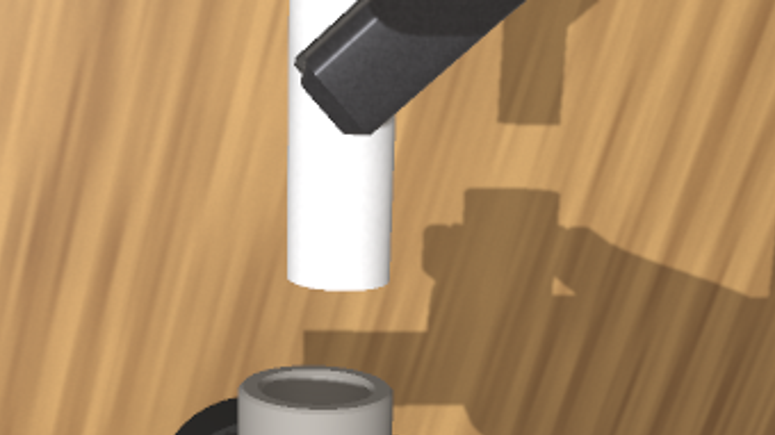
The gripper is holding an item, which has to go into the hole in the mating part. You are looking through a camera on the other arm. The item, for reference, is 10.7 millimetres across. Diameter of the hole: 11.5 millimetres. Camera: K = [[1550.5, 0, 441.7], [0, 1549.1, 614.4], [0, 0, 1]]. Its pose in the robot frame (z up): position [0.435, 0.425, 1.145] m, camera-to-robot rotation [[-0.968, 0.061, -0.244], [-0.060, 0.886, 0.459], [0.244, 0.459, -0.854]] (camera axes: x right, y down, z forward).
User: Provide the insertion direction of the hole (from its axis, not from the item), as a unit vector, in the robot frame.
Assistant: [0.00, 1.00, 0.03]
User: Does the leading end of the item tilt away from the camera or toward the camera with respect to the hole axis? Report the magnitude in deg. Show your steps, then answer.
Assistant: If it were straight, the item would be seen about 77° from end-on
It's seen about 77° from end-on
Its back end leans 77 - 77 = 0°
Final answer: 0 degrees
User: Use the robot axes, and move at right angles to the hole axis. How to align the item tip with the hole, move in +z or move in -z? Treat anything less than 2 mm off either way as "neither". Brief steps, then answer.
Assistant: Move right ≈ -2.1 mm, along [-0.98, -0.01, 0.19]
Move away from the camera ≈ -0.3 mm, along [-0.19, 0.03, -0.98]
z: -2.1 × 0.19 + -0.3 × -0.98 = -0.1 mm
Final answer: neither
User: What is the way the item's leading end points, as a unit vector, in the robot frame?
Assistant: [0.00, 1.00, 0.03]
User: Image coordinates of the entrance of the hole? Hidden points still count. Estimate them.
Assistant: x=316, y=386
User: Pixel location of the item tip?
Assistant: x=338, y=278
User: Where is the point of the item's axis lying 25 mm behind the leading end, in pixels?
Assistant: x=344, y=22
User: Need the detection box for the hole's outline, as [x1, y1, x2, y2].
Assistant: [262, 371, 369, 403]
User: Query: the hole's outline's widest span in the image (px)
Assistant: 108 px
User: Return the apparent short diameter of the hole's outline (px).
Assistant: 32 px
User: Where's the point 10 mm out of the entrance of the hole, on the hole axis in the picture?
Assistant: x=318, y=294
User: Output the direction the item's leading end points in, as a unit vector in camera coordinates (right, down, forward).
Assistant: [-0.05, 0.90, 0.43]
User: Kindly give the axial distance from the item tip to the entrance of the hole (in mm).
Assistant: 11.7 mm
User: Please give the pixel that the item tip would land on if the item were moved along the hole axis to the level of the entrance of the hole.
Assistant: x=335, y=386
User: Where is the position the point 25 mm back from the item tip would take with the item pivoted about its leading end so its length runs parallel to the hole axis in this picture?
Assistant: x=344, y=22
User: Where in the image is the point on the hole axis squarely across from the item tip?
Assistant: x=318, y=278
